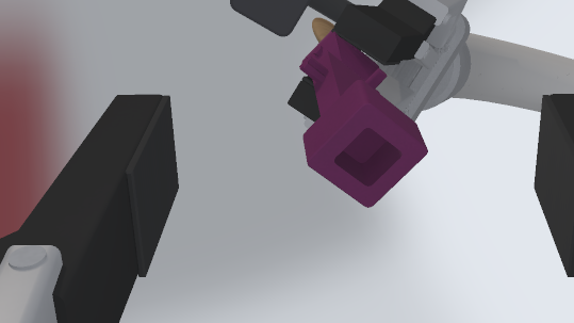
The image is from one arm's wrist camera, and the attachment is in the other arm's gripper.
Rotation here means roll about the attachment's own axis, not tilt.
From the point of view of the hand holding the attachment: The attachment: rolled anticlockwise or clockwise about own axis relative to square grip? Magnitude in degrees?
Anticlockwise, 9°

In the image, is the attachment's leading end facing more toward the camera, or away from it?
Toward
